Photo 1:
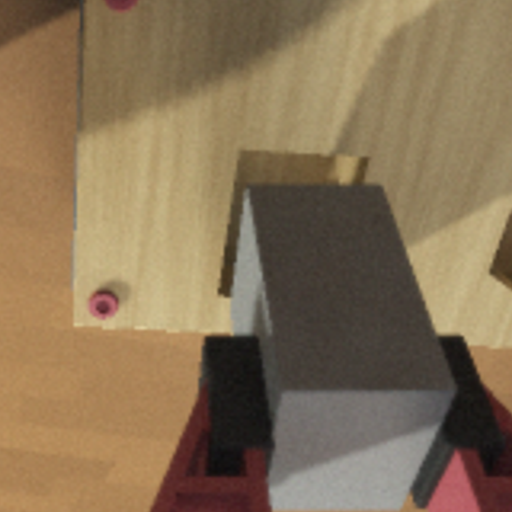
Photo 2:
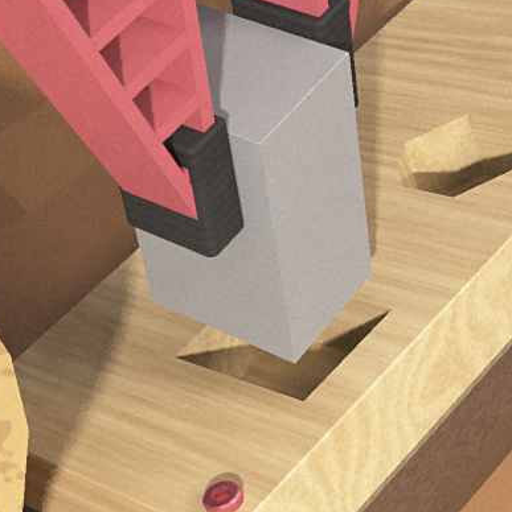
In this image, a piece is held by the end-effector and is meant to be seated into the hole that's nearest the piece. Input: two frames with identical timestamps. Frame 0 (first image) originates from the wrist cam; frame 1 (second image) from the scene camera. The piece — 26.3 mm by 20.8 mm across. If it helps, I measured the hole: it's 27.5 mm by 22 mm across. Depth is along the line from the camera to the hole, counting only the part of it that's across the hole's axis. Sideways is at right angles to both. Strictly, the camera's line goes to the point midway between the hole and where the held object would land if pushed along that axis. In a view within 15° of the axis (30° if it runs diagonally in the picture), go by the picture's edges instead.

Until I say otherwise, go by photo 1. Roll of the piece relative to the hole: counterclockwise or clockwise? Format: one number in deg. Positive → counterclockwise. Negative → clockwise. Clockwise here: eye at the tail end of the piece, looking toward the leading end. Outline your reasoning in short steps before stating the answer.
Across its leading end, its midline runs from [237, 250] to [362, 250]
Matched to the hole, that would run from [238, 247] to [361, 254]
So it's rolled about 4° counterclockwise
Answer: 4
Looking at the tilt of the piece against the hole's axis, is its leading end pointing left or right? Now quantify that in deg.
7° right
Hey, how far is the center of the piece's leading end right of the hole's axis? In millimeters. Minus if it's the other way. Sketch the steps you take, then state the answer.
Leading end at [299, 250], hole at [289, 230]
Gap along the axis ≈ 9.1 mm
Pushed straight in, it lands at [289, 228]
Its miss has a component of 1.2 px right
Scale that way ≈ 5.9 px/mm
Offset = 1.2 / 5.9 = 0.2 mm
Answer: 0.2
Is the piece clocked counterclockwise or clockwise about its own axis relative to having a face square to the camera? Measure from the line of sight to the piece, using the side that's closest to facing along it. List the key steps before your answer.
Across its leading end, its midline runs from [237, 250] to [362, 250]
Square to the camera, that would run from [238, 266] to [363, 234]
So it's rolled about 19° clockwise
Answer: Clockwise
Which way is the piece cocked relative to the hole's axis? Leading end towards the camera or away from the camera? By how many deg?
12° towards
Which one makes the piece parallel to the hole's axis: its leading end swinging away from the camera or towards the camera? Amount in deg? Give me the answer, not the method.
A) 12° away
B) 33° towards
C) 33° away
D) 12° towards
A
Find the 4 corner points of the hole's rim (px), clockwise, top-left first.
[239, 149], [369, 157], [334, 302], [217, 296]
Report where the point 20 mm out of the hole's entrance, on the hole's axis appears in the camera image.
[313, 283]
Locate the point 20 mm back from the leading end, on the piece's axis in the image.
[319, 336]
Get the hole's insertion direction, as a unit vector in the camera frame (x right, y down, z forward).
[-0.02, -0.57, 0.82]
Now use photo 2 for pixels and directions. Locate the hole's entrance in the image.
[281, 333]
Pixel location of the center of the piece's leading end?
[261, 288]
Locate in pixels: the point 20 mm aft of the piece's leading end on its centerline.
[245, 191]
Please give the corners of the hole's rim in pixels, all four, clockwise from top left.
[174, 357], [261, 272], [392, 309], [303, 401]
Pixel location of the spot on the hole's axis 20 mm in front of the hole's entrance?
[241, 232]
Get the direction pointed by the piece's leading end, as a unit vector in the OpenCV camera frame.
[0.14, 0.68, 0.72]
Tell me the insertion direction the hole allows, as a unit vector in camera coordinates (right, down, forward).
[0.32, 0.76, 0.57]
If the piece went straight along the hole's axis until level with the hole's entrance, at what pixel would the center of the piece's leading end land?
[279, 332]
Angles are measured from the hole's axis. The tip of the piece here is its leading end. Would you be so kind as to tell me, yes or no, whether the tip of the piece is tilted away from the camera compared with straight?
Yes
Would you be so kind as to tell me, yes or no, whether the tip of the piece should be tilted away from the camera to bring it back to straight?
No
